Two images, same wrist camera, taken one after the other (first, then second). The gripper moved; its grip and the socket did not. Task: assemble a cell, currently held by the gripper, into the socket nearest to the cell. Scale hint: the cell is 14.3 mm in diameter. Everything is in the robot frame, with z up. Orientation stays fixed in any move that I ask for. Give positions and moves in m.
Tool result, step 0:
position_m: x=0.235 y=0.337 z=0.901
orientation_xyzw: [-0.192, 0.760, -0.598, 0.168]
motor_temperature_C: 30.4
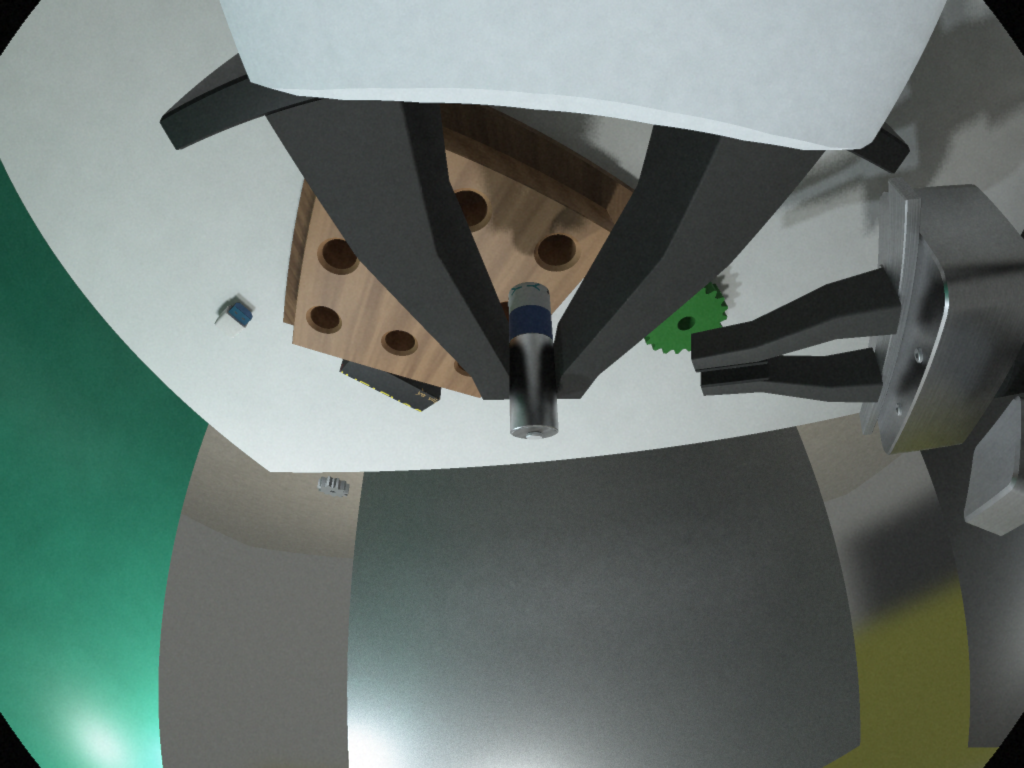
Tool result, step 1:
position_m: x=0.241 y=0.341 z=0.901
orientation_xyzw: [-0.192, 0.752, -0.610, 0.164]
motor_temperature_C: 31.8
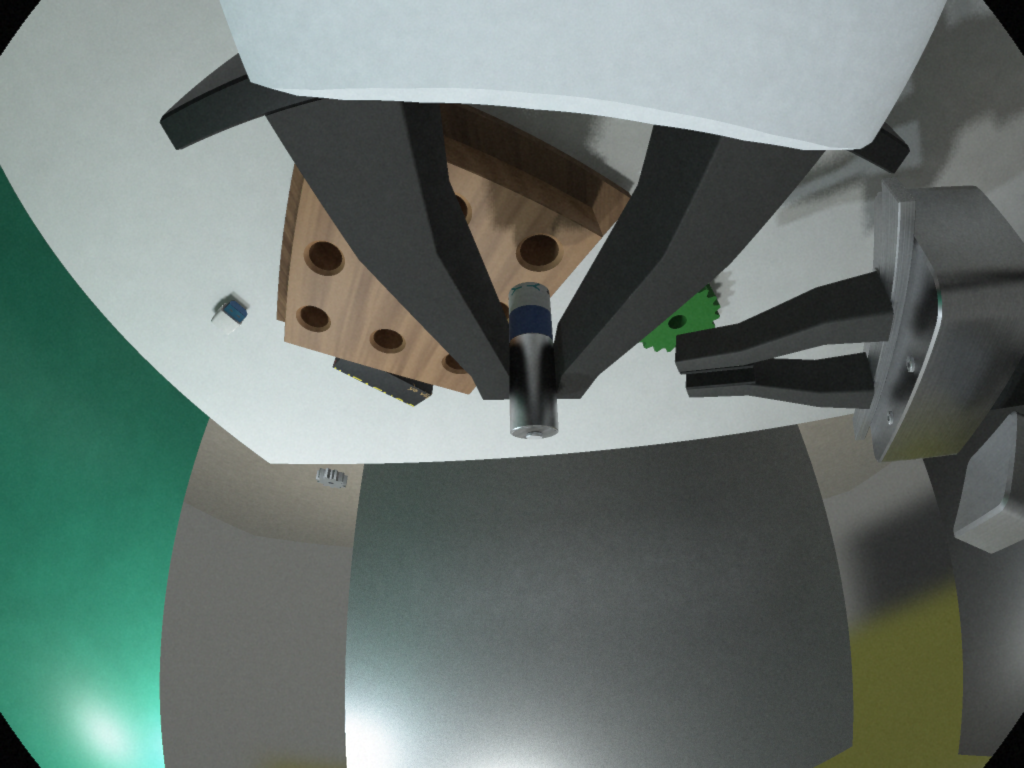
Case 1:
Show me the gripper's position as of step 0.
x=0.235 y=0.337 z=0.901
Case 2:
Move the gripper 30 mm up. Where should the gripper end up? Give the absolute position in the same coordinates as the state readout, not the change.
x=0.241 y=0.341 z=0.931
